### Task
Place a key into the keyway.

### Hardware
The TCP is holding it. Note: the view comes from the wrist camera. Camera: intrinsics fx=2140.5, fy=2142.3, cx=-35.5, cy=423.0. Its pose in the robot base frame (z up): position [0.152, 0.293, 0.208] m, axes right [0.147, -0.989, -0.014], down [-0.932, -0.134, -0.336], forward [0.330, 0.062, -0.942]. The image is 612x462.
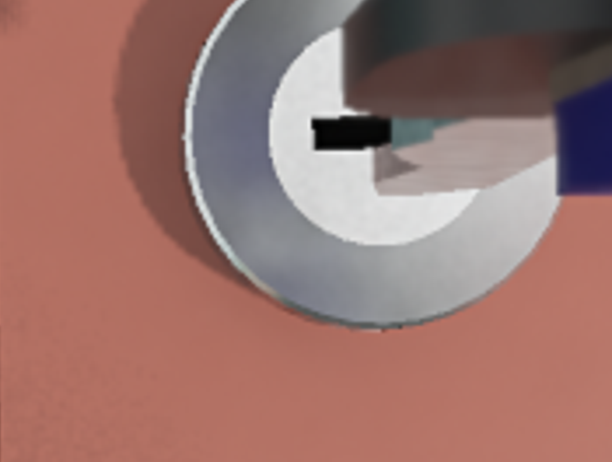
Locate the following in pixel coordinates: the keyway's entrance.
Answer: (381, 132)

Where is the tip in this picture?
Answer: (401, 179)

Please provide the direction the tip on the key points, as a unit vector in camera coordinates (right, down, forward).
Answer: [0.01, 0.01, 1.00]

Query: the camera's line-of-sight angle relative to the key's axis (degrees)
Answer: 13.0 deg

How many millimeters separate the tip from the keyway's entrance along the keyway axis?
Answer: Hard to tell from nearly end-on: roughly 11 to 26 mm. A look from the side would help.

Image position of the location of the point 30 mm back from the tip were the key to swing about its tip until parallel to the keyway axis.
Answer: (537, 119)

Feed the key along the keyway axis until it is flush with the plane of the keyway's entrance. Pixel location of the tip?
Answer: (349, 201)

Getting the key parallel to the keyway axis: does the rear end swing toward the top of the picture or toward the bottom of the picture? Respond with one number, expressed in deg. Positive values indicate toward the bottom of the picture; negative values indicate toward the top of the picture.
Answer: 2.0

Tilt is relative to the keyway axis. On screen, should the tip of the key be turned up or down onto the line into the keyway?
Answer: up

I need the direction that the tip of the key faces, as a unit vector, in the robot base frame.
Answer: [0.32, 0.05, -0.94]

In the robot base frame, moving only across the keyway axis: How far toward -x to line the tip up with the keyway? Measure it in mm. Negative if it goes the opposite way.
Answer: -4.5

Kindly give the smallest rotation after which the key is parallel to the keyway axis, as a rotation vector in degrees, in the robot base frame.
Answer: [0, -2, 0]

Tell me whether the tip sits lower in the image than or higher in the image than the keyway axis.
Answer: Lower

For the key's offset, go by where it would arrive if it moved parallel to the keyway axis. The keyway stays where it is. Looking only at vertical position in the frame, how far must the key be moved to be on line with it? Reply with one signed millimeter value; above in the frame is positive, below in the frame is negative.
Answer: +4.5 mm

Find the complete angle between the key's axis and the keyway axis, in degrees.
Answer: 2.0 deg
